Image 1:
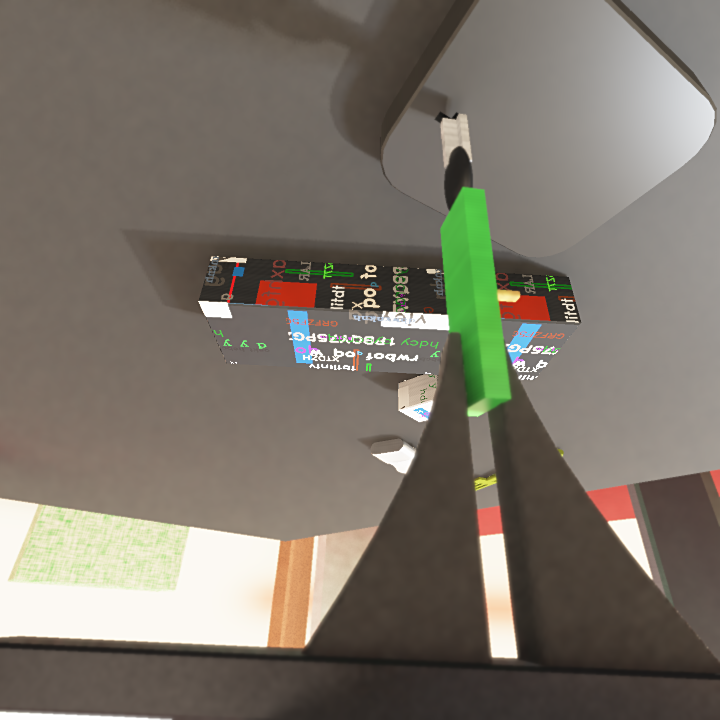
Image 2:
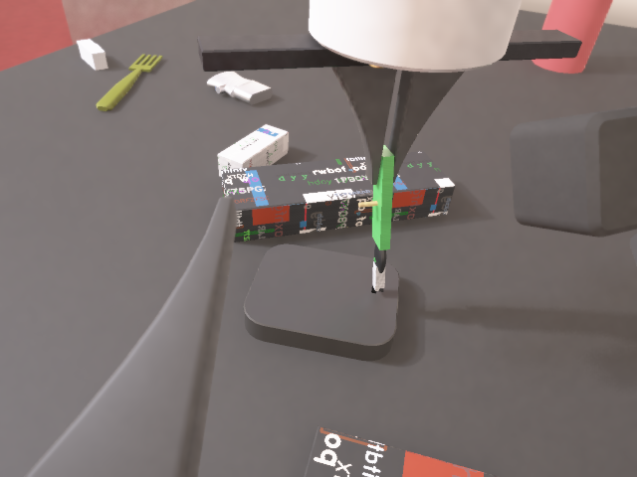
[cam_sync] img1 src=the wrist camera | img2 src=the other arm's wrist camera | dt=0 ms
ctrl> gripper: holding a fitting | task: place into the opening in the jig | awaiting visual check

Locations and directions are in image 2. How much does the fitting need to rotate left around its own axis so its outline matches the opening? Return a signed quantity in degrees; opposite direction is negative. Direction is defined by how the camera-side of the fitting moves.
20
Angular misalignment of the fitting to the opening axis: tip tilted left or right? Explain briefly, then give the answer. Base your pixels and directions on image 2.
Tip at [379, 287]
50 mm back along its center line: [382, 183]
If it were straight, that would be at [398, 194]
The difference has a component of 18.1 px left
At about 2.63 px/mm, that's 18.1 / 2.63 = 6.9 mm
Its tail end leans asin(6.9 / 50) = 8° that way, so its tip points right
So: Right
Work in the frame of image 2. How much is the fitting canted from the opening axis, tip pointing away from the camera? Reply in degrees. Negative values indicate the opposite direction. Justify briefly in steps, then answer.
If it were straight, the fitting would be seen about 46° from end-on
It's seen about 54° from end-on
Its tail end leans 54 - 46 = 8° away from the camera, so its tip points toward the camera
So: -8
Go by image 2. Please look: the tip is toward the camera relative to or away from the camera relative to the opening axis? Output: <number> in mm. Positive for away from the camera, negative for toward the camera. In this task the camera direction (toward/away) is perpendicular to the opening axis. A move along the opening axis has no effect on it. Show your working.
Image 2: tip at [379, 287], opening at [377, 289]
Image 1: tip at [451, 122], opening at [446, 121]
Let g be the gap along the axis, d the offset away from image 2's camera, and s the offset to the right in image 2
s ≈ 0.4 mm
In image 2 it looks 1.0 mm out along the axis: 0.71 g + 0.7 d = 1.0
In image 1 it looks 1.0 mm across the axis (right is positive): -0.75 d - 0.66 s = 1.0
Solving: g = 3.1 mm, d = -1.7 mm
So: -1.7
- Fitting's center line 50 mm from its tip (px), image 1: [473, 333]
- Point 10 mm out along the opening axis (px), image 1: [449, 148]
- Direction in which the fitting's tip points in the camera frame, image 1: [0.00, -0.94, 0.34]
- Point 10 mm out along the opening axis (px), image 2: [381, 273]
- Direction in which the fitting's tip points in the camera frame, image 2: [0.03, 0.86, 0.50]
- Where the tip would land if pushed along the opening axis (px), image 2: [378, 292]
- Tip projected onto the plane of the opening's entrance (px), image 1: [450, 114]
